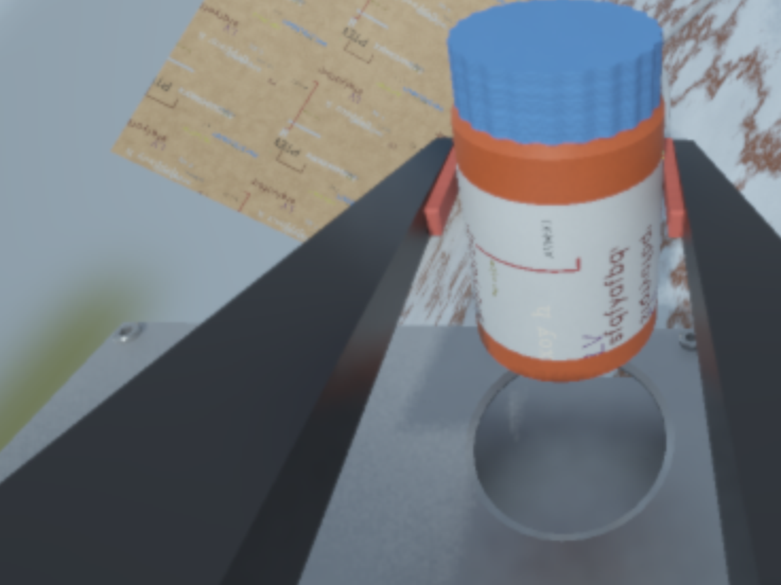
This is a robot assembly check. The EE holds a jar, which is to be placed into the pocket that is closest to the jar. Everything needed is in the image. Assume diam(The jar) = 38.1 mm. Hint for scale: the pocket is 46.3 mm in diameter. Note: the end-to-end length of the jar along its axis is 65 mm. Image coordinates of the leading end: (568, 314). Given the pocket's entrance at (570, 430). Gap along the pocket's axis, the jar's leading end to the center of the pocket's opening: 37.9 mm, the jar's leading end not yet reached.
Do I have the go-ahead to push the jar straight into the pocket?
Yes. It's lined up and straight, so push it straight in.
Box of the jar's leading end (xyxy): [487, 261, 646, 380]
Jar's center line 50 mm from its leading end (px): (559, 106)
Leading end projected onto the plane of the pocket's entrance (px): (572, 432)
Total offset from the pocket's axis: 0.5 mm
